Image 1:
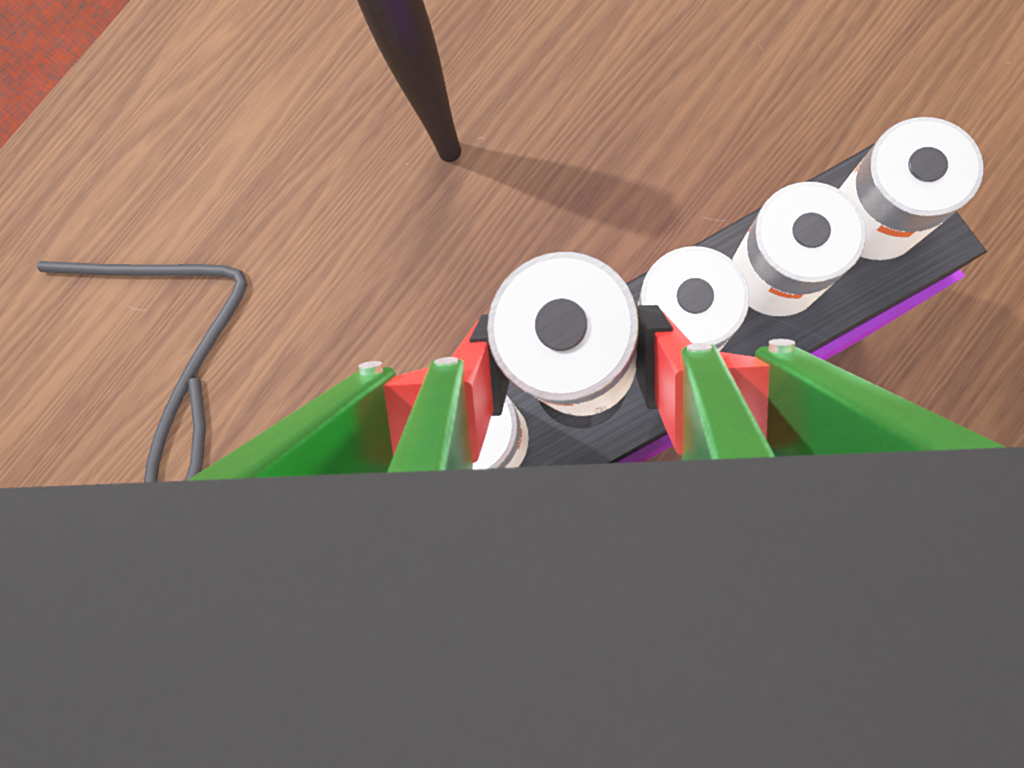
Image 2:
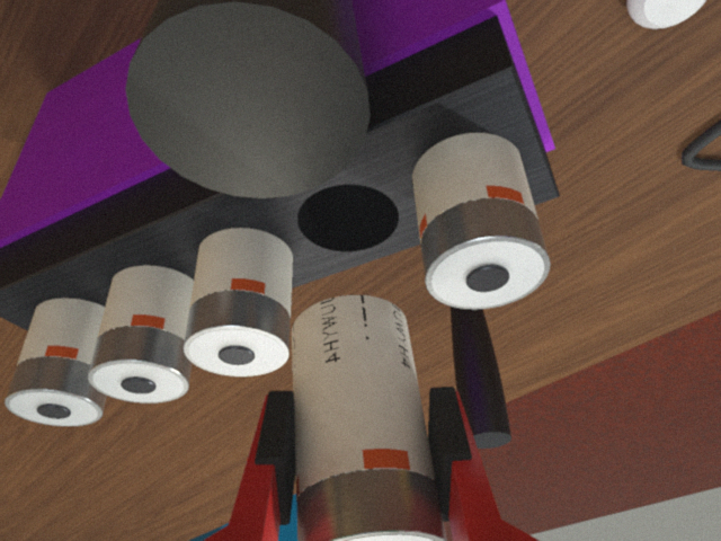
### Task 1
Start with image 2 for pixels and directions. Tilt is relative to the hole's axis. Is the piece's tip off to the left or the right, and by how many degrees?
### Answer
The left, 4°
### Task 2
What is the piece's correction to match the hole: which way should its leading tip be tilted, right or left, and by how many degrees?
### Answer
Right, 4 degrees
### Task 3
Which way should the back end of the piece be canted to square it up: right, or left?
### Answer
It should be canted left.
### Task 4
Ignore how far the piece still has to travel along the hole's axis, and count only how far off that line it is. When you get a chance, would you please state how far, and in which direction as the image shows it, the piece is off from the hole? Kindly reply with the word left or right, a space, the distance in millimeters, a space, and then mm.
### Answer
left 0.7 mm
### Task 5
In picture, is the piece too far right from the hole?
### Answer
No
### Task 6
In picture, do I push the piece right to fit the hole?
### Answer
Yes
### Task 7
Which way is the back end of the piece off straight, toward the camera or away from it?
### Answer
Toward the camera, by 4°.
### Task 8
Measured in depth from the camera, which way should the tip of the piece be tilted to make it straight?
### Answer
Toward the camera
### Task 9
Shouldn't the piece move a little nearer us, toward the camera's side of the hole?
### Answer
No
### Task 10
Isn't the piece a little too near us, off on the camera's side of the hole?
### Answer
Yes
